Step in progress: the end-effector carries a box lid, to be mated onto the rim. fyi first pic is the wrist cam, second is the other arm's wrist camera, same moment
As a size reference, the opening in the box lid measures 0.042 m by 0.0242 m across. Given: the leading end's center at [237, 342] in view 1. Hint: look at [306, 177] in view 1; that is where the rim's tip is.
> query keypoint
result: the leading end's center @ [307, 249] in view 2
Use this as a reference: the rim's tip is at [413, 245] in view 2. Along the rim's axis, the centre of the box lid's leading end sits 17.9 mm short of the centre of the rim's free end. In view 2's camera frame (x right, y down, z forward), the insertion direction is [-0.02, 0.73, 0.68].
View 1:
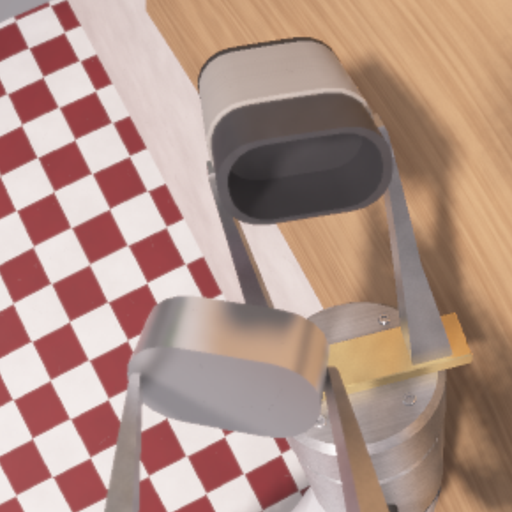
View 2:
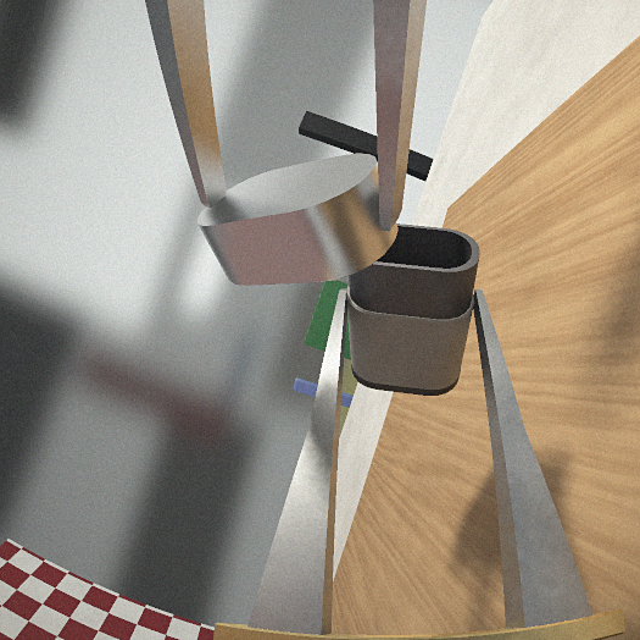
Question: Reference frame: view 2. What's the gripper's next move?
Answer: Tilt the box lid's back end 16.5° right and 5.4° toward the camera, pivoting on its leading end. Turn it 9.7° counterclockwise, as seen from its back end. Shift the box lid 28 mm right and 26 mm away from the camera. Then slide it straight on.
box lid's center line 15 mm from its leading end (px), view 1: [223, 389]
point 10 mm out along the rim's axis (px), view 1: [315, 201]
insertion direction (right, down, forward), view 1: [-0.07, -0.77, 0.64]
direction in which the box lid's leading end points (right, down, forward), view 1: [0.23, -0.76, 0.61]
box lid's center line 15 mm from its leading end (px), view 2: [283, 193]
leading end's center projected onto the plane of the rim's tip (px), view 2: [314, 305]
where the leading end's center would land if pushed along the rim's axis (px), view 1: [230, 293]
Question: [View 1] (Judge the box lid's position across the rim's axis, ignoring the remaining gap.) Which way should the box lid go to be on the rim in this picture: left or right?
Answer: right
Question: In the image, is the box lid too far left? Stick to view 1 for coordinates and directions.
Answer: Yes
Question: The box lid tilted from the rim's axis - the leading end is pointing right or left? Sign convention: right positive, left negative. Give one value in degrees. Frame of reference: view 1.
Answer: 17.1
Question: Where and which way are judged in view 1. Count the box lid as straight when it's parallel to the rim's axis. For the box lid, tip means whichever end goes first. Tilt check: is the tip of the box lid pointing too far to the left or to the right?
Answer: right
